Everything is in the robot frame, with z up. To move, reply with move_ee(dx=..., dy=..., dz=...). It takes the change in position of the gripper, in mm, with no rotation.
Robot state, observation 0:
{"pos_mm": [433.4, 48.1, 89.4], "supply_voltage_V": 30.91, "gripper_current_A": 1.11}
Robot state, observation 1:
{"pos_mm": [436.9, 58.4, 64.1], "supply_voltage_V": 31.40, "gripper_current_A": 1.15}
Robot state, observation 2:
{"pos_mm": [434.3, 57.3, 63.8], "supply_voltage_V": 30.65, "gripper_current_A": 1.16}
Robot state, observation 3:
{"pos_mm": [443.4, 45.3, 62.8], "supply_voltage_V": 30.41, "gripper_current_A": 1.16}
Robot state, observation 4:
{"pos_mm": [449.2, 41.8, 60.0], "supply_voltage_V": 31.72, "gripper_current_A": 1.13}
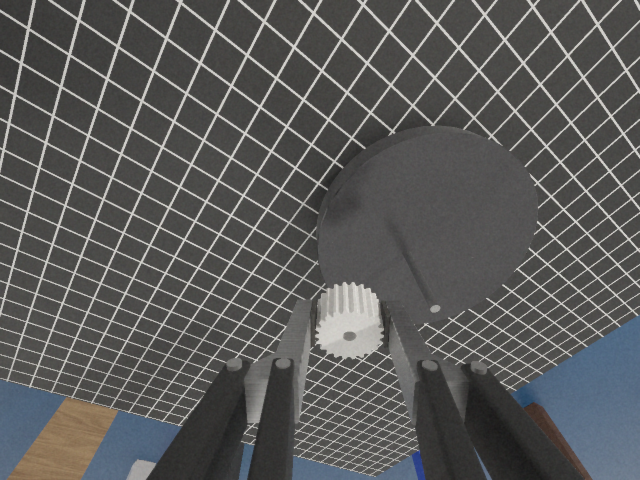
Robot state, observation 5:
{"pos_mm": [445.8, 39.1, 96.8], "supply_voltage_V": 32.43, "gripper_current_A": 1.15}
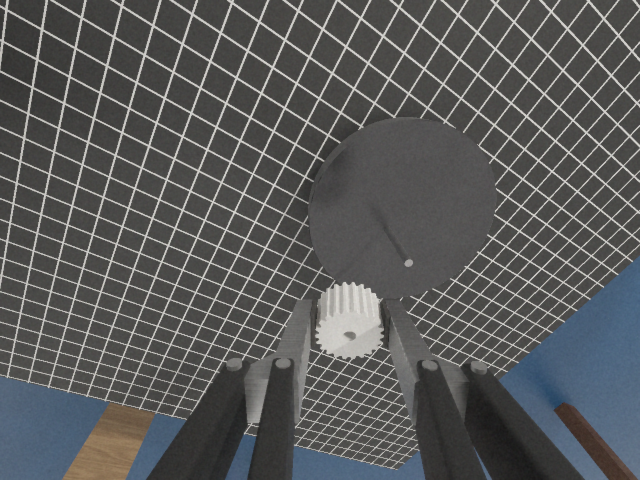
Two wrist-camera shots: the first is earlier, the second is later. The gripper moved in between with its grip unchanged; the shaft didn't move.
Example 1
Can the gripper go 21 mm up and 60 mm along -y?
move_ee(dx=0.0, dy=-60.0, dz=21.0)

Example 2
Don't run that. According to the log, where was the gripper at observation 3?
[443.4, 45.3, 62.8]
